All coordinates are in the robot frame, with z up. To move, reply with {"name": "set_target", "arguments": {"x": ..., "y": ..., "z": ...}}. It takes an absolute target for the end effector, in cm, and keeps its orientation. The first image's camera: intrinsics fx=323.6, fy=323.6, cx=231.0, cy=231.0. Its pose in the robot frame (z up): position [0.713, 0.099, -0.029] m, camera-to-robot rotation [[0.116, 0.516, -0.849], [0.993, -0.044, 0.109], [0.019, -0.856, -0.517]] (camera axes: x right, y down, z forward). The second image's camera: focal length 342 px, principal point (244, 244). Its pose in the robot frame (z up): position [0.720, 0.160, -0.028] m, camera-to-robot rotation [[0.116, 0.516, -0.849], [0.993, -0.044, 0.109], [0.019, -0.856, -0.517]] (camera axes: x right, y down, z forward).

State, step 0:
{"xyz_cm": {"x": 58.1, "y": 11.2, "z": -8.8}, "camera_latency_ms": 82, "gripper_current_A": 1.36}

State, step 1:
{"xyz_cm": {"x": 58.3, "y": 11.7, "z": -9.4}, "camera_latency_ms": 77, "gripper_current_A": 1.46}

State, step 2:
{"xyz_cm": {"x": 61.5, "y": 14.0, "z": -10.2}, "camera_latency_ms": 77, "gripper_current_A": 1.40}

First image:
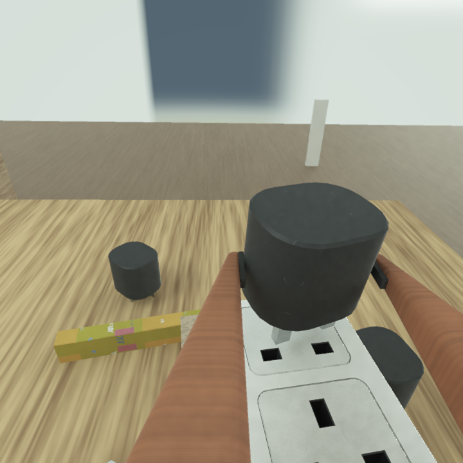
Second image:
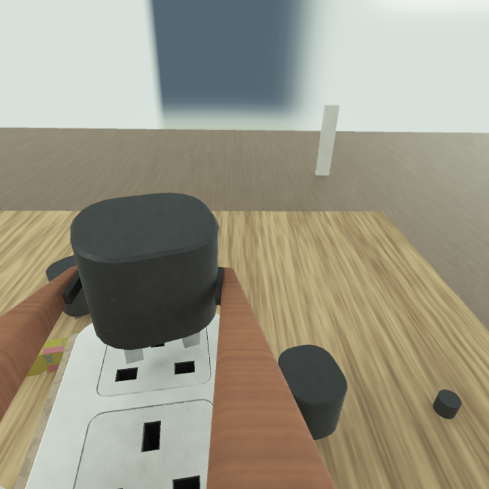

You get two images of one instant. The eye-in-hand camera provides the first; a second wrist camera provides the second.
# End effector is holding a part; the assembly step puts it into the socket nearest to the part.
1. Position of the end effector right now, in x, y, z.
{"x": 61.5, "y": 14.0, "z": -10.2}
